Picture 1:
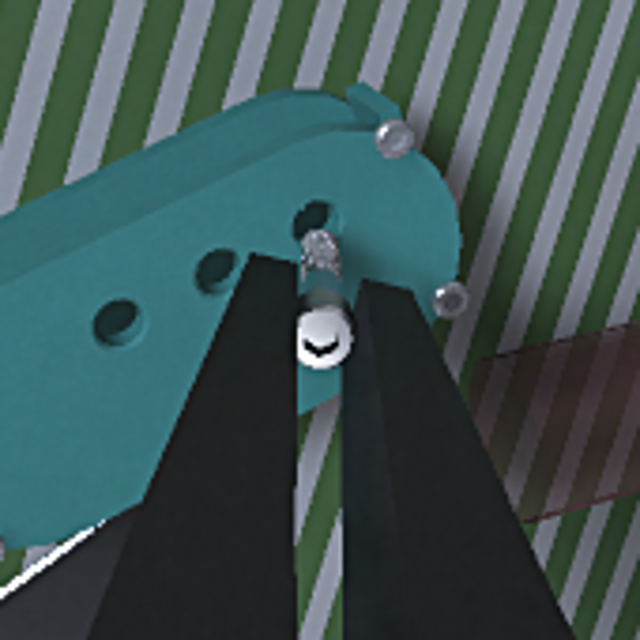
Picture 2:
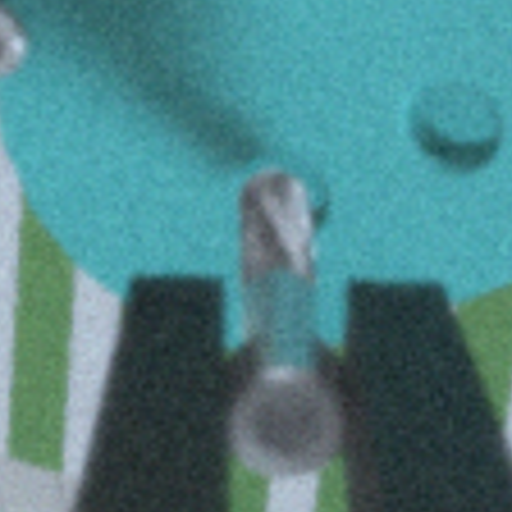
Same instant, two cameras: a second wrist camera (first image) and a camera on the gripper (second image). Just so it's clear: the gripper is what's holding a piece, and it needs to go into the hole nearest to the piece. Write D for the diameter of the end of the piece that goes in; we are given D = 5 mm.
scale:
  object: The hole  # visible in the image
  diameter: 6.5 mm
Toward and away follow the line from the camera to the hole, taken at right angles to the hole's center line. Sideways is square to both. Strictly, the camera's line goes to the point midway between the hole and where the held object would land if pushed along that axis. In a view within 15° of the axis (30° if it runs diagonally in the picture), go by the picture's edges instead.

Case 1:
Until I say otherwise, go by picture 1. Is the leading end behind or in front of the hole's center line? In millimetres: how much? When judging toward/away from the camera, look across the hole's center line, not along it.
Behind, 1 mm
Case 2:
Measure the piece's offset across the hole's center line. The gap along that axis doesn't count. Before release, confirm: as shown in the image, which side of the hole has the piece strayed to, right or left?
Left
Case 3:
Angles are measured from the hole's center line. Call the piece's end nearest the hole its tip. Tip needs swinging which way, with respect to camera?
Toward the camera.
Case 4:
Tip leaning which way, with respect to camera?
Away from the camera.
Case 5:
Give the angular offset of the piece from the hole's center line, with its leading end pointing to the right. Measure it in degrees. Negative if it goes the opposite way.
+14
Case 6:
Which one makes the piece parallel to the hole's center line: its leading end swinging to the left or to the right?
Left
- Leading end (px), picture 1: (320, 245)
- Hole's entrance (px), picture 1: (317, 225)
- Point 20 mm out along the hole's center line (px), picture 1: (375, 285)
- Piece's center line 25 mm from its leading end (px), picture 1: (320, 323)
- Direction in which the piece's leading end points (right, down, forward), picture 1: [0.00, -0.18, 0.98]
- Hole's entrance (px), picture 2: (280, 195)
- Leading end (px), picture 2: (272, 199)
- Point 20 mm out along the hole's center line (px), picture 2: (182, 335)
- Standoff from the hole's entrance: 3 mm
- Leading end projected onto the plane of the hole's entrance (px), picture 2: (287, 177)
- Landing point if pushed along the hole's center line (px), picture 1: (311, 236)
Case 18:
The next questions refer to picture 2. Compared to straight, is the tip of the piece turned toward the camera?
No
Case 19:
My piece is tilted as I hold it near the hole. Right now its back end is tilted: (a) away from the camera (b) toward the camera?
b
